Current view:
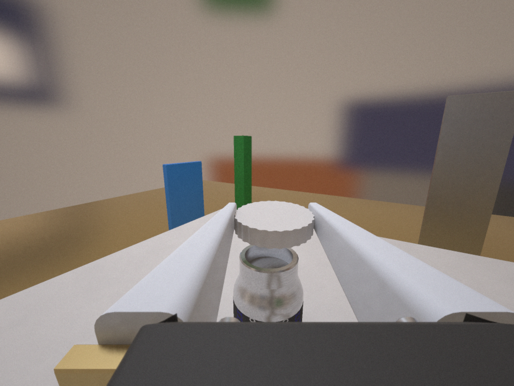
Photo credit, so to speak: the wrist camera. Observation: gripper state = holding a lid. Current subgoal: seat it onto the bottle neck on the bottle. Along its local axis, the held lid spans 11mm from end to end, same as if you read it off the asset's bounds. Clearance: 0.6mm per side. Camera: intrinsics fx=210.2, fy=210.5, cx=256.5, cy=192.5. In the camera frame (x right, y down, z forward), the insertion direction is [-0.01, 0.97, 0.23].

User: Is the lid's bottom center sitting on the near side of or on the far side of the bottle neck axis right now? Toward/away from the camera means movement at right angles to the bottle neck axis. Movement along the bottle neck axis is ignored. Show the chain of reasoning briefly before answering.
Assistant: Bottom at (273, 228), bottle neck at (268, 254)
Gap along the axis ≈ 29.2 mm
Pushed straight on, it lands at (272, 265)
Its miss has a component of 10.2 px to the near side
Scale that way ≈ 0.69 px/mm
Offset = 10.2 / 0.69 = 14.8 mm
Answer: Near side

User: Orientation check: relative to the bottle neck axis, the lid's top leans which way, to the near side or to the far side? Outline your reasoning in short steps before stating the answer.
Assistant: If it were straight, the lid would be seen about 67° from end-on
It's seen about 64° from end-on
Its top leans 67 - 64 = 3° to the near side, so its bottom points to the far side
Answer: Near side

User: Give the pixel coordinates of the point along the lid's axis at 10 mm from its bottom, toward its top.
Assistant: (273, 215)

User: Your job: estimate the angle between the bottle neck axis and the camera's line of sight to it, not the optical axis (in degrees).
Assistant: 60°

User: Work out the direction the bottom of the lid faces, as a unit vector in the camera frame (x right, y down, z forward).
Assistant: [0.00, 0.96, 0.28]

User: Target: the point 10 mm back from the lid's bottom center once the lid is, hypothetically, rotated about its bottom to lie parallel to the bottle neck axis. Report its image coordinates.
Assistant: (273, 214)

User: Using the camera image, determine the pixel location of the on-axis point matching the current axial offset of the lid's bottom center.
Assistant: (269, 220)

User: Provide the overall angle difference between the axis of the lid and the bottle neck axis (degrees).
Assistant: 3°
